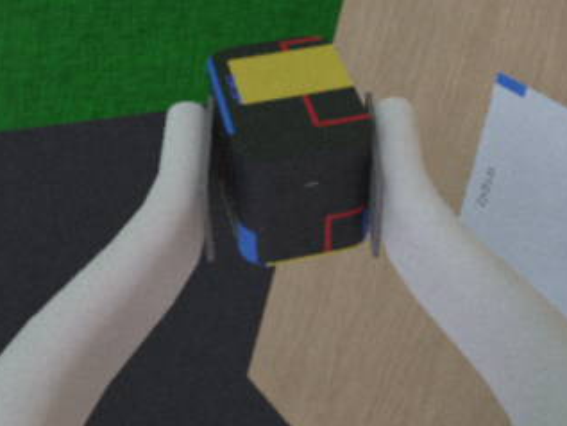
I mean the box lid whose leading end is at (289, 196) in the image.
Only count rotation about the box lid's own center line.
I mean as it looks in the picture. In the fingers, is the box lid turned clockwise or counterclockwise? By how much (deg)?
13.2° counterclockwise
